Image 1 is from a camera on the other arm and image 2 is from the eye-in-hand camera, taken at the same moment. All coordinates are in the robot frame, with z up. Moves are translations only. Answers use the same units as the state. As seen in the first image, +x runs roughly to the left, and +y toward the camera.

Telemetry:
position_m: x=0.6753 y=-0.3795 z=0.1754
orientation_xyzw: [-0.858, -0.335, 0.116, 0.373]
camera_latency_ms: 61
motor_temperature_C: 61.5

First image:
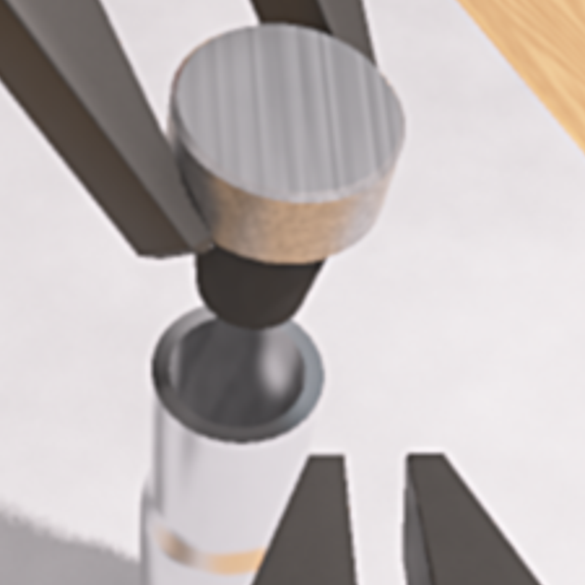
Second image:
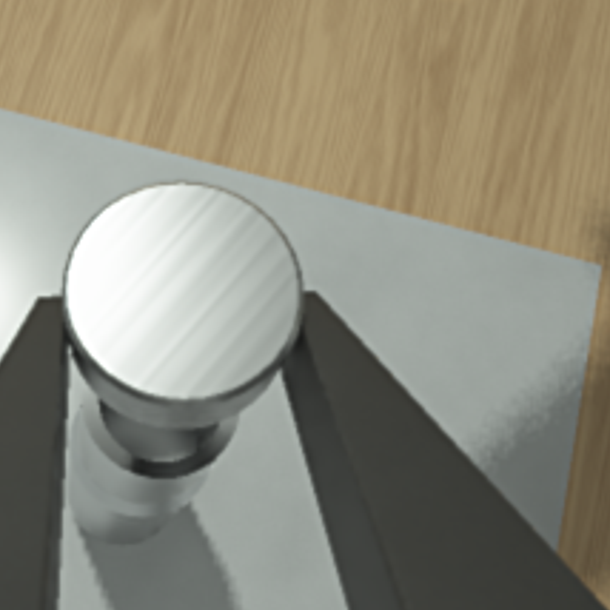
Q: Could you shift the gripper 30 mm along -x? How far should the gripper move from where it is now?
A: x=-0.0300 y=0.0000 z=0.0000
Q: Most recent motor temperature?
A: 61.5 C
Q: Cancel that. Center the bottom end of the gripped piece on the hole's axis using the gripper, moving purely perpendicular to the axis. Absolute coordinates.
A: x=0.6760 y=-0.3788 z=0.1754
